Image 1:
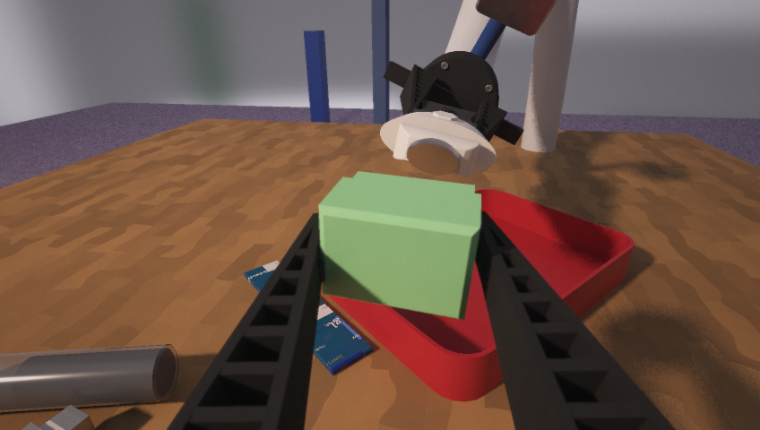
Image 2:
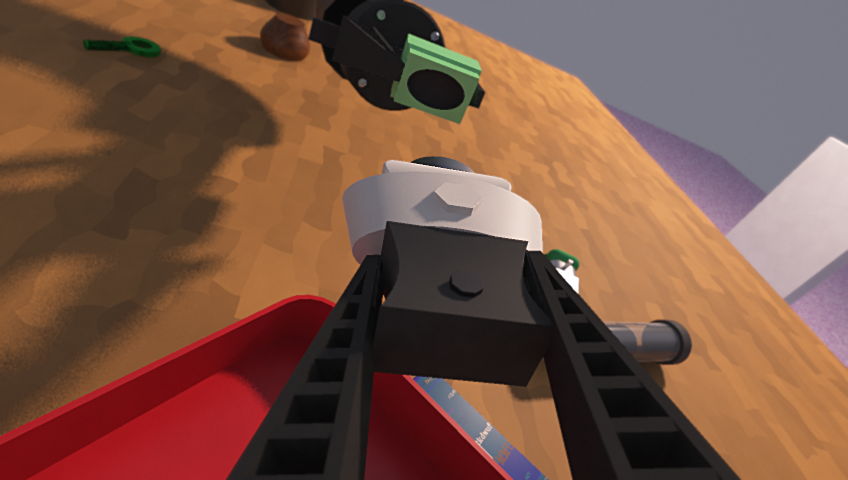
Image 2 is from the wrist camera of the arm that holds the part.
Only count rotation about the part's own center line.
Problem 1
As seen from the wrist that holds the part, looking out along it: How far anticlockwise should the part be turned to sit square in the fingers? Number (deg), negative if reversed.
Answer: 13

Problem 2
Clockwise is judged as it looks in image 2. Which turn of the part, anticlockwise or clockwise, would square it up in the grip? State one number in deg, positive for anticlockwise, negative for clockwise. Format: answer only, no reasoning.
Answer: 13

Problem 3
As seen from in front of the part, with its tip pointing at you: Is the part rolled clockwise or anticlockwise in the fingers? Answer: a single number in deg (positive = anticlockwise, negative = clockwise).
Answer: 13
